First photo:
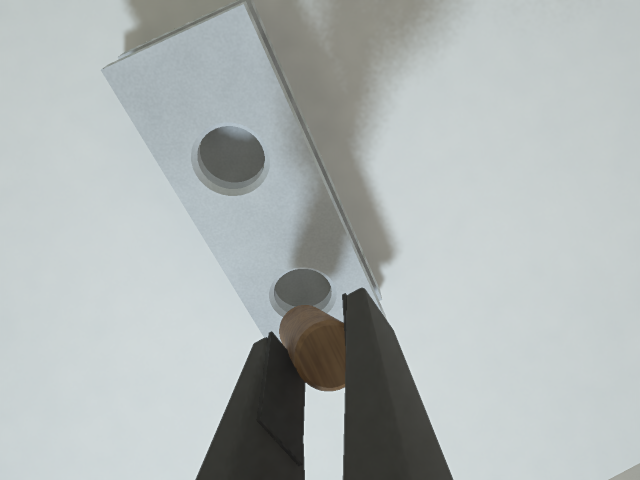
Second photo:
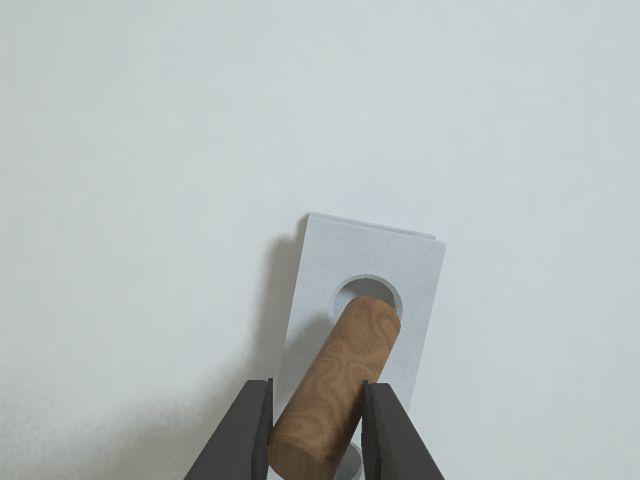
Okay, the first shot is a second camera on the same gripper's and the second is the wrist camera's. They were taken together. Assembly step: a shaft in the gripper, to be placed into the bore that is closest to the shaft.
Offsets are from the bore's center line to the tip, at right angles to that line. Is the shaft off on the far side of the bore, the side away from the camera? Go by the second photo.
No
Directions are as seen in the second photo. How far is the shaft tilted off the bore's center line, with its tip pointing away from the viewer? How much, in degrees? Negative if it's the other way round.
-17
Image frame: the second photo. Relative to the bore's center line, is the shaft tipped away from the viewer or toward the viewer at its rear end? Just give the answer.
Away
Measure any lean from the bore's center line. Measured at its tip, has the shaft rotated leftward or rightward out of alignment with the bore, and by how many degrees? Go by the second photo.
Rightward, 29°
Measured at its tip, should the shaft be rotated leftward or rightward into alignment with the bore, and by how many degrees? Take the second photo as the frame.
Leftward, 29°
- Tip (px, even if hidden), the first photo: (304, 330)
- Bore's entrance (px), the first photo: (302, 295)
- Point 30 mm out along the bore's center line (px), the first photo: (303, 358)
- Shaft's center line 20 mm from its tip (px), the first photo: (313, 338)
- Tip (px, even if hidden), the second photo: (373, 317)
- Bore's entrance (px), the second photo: (365, 310)
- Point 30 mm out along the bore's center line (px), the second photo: (374, 345)
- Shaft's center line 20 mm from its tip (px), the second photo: (346, 368)
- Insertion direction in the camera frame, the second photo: [0.01, -0.15, 0.99]
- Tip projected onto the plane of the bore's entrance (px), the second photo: (369, 303)
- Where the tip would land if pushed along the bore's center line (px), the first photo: (303, 301)
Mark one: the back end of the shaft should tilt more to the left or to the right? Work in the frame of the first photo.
left
